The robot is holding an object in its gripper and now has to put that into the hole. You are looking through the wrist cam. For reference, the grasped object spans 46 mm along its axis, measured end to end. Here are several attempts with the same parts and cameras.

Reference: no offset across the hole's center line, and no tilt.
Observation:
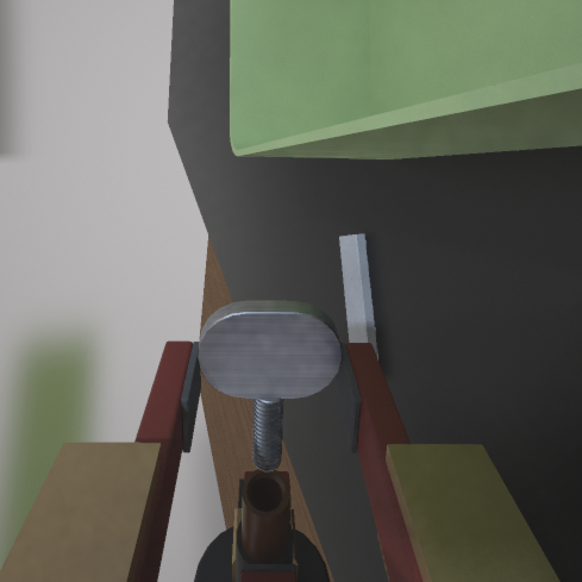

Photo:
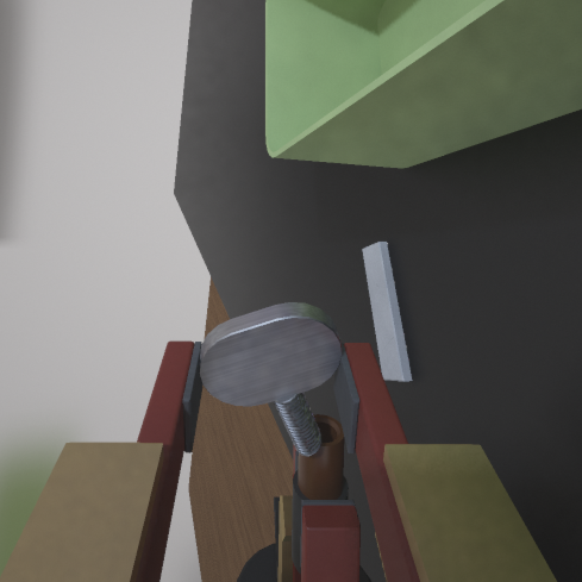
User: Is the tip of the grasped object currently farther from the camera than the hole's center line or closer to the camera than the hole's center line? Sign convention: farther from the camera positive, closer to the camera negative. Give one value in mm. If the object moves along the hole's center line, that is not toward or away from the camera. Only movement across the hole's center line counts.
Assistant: -7.9
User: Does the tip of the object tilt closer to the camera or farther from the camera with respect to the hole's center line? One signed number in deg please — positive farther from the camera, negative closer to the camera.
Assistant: +22
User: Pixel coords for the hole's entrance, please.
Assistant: (321,429)
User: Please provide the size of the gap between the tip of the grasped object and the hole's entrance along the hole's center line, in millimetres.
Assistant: 1.8

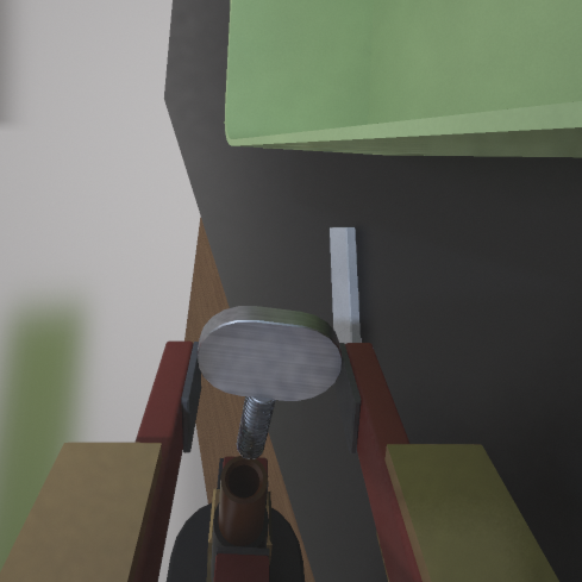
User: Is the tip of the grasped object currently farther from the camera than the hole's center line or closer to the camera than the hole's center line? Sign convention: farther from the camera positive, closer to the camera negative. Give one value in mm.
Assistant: +1.1
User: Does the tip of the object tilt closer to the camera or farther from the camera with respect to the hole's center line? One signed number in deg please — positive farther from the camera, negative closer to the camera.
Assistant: +5
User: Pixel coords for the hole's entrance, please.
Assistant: (244,478)
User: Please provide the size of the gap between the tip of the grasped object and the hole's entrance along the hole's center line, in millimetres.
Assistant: 11.0

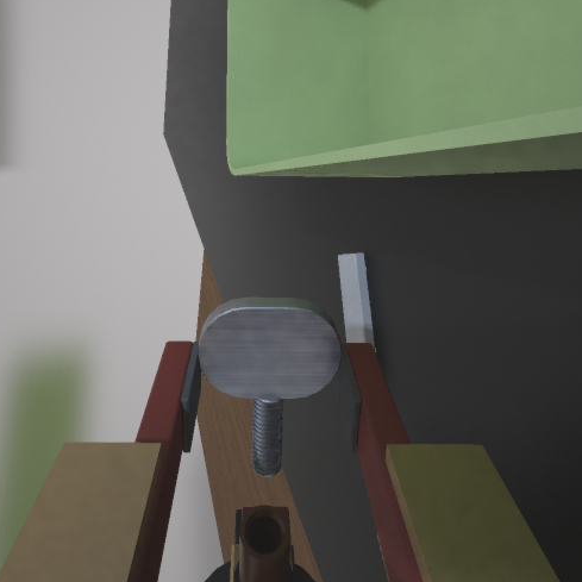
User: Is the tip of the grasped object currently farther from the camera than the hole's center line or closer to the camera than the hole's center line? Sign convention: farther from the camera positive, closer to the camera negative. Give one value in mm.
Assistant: +4.3
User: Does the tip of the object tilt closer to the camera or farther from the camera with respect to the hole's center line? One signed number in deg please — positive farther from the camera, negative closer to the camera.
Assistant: -3
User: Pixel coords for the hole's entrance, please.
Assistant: (265,531)
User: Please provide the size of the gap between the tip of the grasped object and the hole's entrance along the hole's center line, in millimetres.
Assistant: 16.3

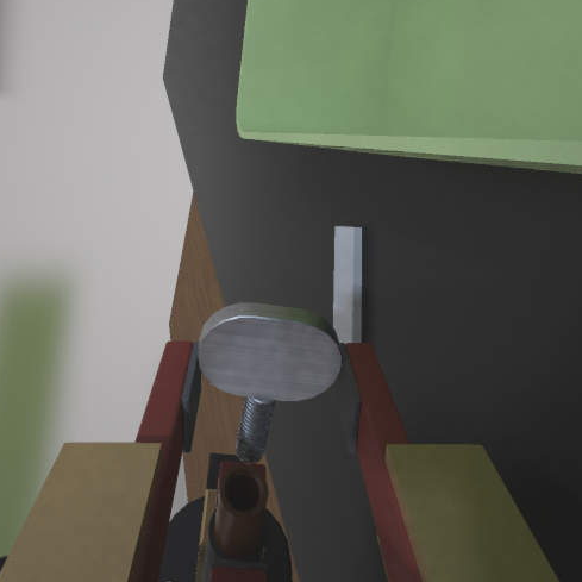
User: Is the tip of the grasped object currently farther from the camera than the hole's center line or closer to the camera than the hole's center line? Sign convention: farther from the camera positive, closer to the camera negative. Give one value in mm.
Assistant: +4.4
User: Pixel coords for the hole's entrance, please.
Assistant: (243,489)
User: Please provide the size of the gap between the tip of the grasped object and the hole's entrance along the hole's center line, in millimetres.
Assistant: 9.0

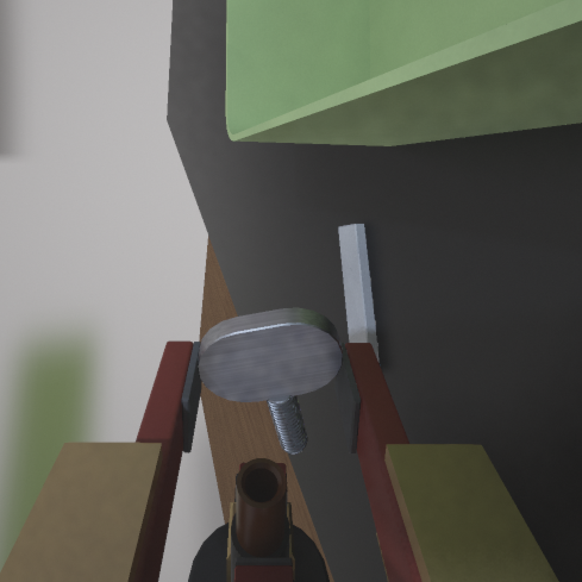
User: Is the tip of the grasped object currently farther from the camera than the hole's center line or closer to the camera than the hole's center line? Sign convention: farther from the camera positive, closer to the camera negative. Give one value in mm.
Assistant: +8.2
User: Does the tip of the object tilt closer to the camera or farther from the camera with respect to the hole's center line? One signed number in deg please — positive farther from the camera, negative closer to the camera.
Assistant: +12
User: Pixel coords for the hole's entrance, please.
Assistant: (261,481)
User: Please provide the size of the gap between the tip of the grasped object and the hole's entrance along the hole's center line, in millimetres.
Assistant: 5.2

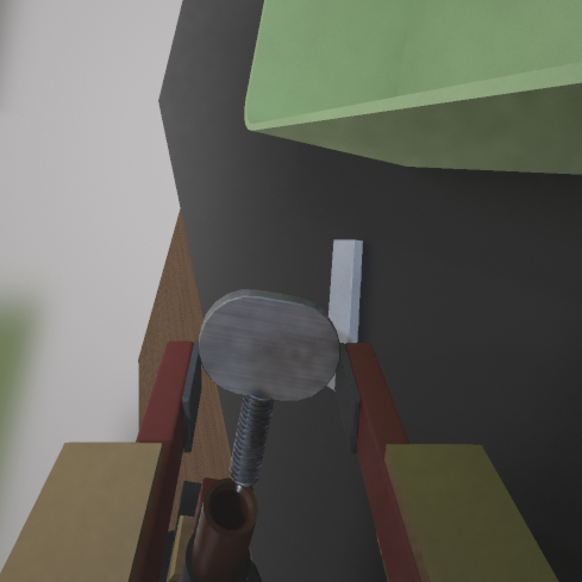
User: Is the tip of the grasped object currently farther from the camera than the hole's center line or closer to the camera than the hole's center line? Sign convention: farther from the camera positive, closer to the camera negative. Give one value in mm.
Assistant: +7.1
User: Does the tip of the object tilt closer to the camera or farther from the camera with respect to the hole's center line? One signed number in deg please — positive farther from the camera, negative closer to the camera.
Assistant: -12
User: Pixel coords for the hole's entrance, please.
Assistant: (230,505)
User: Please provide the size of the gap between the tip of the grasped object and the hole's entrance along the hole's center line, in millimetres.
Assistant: 1.6

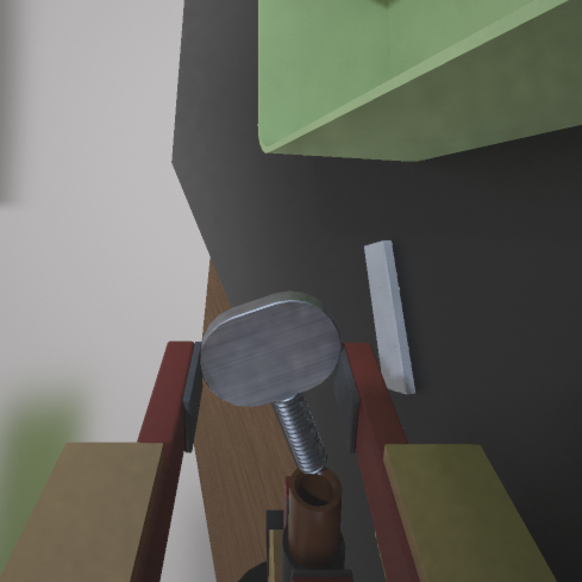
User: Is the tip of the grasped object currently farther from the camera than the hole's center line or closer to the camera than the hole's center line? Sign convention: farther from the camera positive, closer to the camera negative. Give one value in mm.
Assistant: +3.0
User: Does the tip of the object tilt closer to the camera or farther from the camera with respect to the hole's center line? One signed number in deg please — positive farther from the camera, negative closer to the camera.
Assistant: +4
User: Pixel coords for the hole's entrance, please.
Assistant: (315,486)
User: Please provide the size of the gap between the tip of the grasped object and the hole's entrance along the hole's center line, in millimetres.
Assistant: 4.0
